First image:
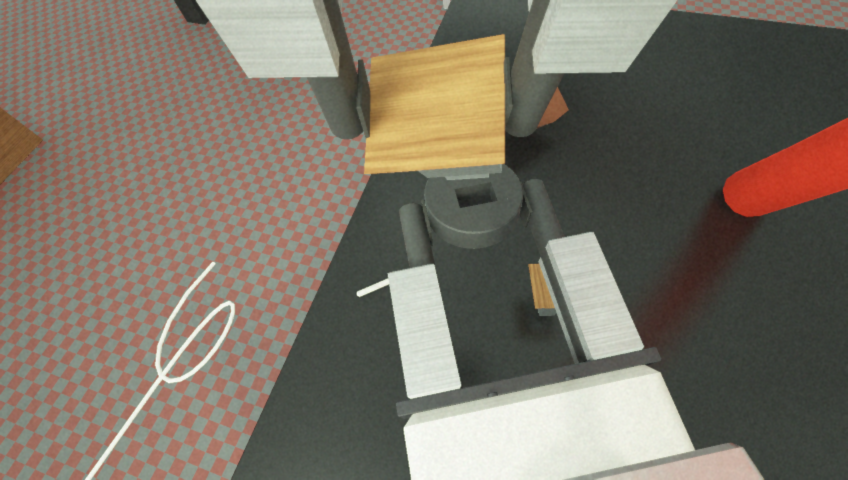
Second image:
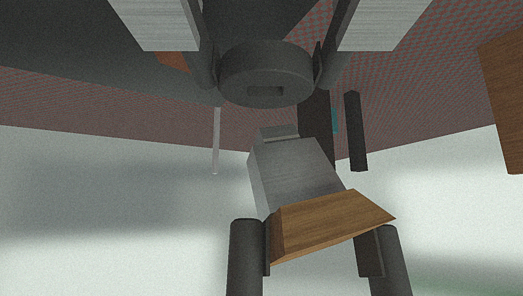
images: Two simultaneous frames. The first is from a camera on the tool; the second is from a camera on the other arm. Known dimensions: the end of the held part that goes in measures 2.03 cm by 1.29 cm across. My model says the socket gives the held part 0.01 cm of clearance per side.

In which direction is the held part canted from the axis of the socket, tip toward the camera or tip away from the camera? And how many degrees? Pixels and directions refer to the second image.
17° away
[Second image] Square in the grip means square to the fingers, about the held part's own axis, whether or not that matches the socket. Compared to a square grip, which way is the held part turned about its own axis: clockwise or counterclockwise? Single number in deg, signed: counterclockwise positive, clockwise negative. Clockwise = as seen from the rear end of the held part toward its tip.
-3
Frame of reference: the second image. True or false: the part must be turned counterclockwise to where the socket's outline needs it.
True
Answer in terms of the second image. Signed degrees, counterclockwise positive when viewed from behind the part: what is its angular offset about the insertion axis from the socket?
-17
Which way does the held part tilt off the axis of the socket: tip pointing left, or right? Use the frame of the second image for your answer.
Left
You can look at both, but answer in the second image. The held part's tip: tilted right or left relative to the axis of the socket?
Left
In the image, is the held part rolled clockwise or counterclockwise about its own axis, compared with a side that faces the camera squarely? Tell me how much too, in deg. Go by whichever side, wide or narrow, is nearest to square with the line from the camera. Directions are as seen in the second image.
28° clockwise
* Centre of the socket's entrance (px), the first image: (475, 194)
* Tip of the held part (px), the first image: (468, 166)
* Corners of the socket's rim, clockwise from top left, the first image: (454, 189), (490, 182), (497, 200), (459, 208)
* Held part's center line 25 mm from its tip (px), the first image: (456, 146)
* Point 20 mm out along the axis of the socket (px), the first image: (477, 170)
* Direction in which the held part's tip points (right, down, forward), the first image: [0.31, 0.17, 0.94]
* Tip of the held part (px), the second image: (273, 132)
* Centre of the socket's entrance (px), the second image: (265, 91)
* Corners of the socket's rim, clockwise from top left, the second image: (246, 86), (284, 86), (282, 96), (247, 96)
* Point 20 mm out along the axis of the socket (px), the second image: (265, 125)
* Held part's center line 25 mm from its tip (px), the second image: (289, 173)
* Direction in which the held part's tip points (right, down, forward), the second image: [-0.30, -0.84, 0.46]
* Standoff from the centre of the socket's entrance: 23.9 mm
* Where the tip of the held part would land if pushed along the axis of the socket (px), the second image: (273, 91)
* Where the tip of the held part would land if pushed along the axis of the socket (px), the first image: (467, 196)
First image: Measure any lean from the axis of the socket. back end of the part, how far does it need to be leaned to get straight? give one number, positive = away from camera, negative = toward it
+22°
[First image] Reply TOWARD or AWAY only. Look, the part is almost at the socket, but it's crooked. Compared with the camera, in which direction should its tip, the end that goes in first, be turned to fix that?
TOWARD
